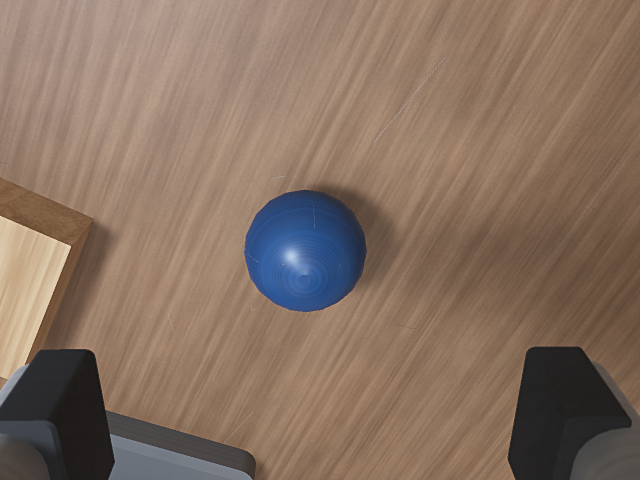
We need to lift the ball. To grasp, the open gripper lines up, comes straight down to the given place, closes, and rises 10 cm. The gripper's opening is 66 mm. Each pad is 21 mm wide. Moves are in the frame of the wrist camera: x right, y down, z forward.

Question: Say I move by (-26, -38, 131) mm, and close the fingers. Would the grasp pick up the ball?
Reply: No

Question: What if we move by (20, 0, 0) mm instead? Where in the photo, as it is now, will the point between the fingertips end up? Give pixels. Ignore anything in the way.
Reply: (435, 407)
